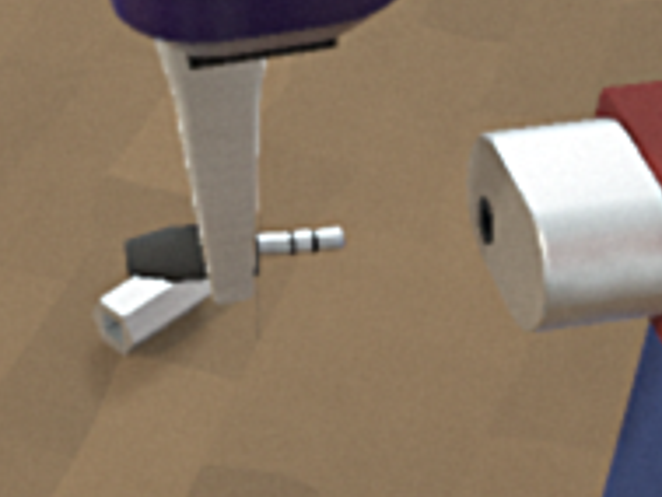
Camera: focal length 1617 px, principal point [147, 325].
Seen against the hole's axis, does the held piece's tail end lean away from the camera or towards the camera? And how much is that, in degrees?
away, 4°
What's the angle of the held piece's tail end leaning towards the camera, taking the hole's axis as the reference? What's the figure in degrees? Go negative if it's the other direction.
-4
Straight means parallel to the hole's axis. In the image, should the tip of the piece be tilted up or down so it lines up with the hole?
up
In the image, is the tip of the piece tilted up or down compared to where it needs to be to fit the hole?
down
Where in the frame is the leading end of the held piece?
[342, 239]
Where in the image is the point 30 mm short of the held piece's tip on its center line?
[154, 256]
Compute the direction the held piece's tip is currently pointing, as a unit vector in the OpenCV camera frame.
[0.99, -0.09, 0.04]
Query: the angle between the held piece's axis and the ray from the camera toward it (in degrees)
80°
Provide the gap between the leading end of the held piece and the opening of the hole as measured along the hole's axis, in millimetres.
23 mm
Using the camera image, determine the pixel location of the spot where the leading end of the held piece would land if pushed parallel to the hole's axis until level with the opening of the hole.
[481, 221]
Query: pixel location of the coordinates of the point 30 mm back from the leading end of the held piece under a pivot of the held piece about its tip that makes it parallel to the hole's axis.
[156, 263]
